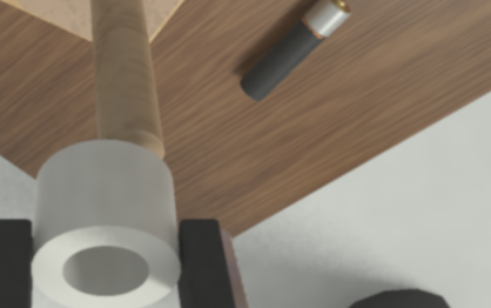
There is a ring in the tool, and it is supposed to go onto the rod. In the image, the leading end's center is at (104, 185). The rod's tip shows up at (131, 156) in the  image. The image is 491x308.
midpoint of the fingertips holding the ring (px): (104, 242)
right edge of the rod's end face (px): (160, 154)
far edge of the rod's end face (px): (133, 176)
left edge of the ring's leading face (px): (36, 188)
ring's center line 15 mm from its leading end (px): (105, 252)
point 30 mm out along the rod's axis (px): (144, 284)
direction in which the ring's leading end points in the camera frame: [0.02, -0.70, 0.71]
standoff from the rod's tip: 8.1 mm
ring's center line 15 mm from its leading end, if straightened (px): (108, 249)
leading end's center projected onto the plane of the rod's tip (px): (102, 154)
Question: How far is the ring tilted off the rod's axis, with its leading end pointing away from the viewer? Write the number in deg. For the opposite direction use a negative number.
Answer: -2.8
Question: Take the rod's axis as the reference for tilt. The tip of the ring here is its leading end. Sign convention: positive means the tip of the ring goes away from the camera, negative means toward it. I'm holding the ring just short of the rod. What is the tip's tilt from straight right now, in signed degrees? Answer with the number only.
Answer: -2.8
